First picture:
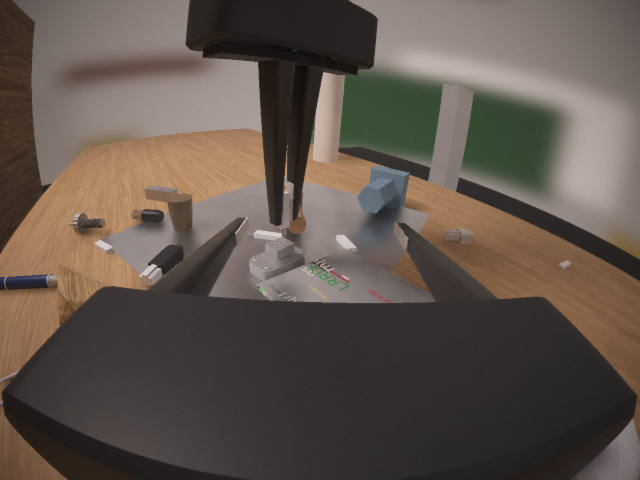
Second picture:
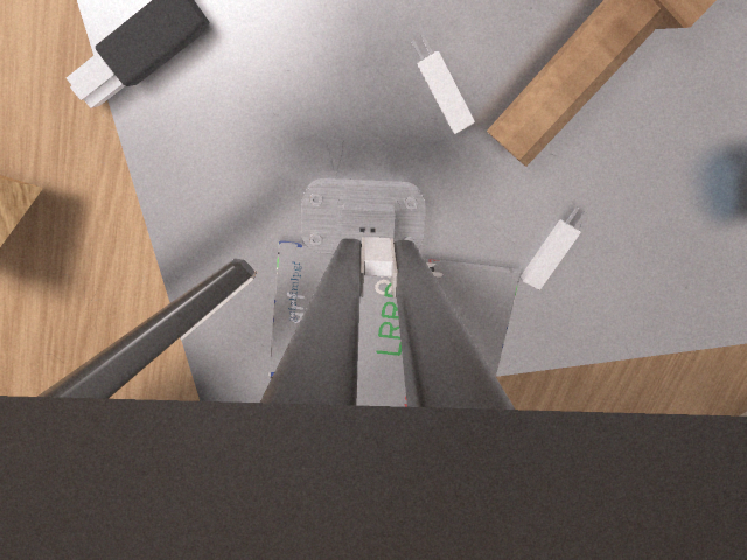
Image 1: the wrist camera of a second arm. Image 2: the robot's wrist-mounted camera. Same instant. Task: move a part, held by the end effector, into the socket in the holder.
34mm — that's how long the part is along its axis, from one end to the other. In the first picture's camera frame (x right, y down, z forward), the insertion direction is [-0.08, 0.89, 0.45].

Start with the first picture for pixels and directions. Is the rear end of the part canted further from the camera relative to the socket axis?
Yes
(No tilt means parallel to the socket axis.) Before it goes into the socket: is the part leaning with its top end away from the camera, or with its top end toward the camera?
away
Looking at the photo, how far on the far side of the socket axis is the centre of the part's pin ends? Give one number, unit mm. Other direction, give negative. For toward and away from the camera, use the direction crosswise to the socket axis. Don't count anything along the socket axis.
1.3
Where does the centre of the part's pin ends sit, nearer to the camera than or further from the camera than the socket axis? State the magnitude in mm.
1.3 mm further
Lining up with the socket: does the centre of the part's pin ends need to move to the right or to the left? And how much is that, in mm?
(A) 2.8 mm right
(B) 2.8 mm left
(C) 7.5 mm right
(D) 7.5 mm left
B
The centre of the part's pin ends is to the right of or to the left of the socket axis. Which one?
Right
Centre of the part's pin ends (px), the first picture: [284, 236]
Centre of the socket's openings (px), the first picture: [280, 243]
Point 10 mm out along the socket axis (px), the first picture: [280, 231]
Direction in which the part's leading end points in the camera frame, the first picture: [-0.03, 0.91, 0.41]
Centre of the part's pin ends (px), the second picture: [376, 238]
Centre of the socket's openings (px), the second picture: [367, 230]
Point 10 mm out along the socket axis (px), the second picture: [367, 239]
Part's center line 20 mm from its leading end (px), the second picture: [377, 255]
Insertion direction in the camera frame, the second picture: [-0.01, -0.38, 0.93]
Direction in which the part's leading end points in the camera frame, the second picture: [-0.01, -0.32, 0.95]
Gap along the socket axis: 5.9 mm
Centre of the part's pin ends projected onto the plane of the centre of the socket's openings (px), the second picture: [376, 233]
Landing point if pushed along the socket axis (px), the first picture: [283, 242]
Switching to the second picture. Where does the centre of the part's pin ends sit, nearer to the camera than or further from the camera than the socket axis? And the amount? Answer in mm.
1.1 mm further
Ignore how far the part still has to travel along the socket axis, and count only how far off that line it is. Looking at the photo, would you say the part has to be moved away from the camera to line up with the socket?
No
